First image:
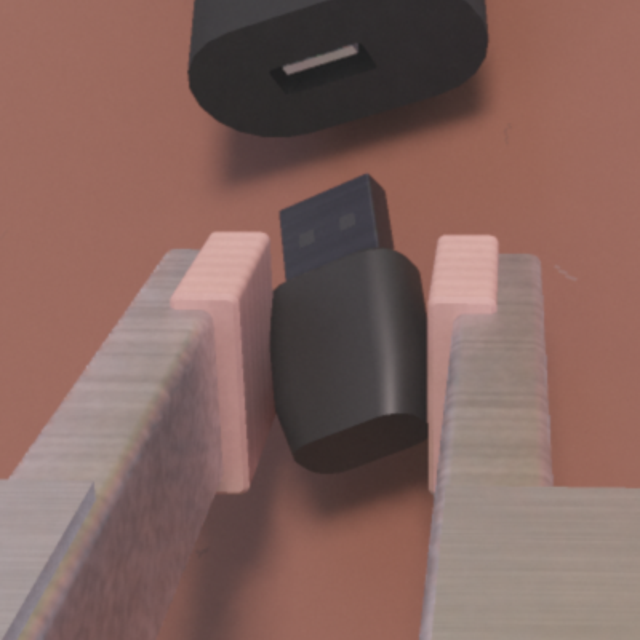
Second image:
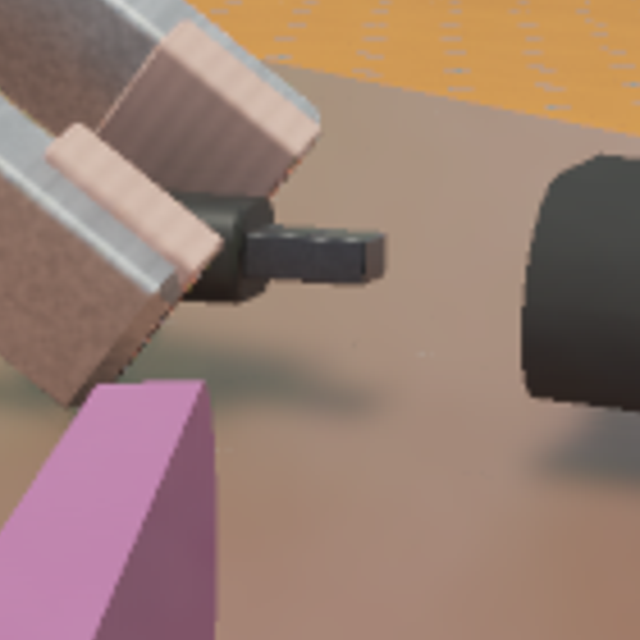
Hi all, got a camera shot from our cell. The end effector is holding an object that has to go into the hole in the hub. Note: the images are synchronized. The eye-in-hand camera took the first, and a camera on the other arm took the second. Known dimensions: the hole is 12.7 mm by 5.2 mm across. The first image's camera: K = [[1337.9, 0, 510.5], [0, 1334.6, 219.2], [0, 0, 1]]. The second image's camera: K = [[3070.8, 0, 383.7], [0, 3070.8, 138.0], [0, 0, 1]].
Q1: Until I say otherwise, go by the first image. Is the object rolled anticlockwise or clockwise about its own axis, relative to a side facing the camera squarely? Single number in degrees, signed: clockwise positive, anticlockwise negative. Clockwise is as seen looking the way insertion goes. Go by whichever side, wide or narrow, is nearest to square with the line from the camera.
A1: -26
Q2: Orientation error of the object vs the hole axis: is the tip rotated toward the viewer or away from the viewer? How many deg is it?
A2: 1° away
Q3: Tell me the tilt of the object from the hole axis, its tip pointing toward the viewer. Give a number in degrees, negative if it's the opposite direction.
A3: -1
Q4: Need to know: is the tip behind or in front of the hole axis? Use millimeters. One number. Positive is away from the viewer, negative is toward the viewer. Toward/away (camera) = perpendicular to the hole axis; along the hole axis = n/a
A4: 0.7
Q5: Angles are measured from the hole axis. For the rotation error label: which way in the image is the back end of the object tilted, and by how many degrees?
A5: Right, 6°
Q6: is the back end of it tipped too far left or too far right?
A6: right
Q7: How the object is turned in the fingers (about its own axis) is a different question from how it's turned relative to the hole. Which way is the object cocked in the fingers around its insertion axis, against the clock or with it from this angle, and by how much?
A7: Against the clock, 25°
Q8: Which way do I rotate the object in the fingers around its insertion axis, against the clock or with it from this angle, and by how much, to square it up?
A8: With the clock, 25°
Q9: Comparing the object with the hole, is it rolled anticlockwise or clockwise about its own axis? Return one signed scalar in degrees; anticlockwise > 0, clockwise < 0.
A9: 4
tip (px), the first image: [332, 199]
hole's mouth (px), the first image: [322, 69]
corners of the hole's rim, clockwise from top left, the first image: [267, 70], [360, 41], [378, 68], [287, 96]
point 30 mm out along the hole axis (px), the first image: [320, 270]
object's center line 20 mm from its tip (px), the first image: [350, 346]
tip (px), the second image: [375, 259]
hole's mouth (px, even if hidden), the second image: [574, 269]
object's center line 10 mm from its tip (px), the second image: [276, 252]
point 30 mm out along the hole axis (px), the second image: [279, 233]
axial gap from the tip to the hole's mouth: 19.7 mm
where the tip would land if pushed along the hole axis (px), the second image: [571, 283]
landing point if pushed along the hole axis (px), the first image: [333, 73]
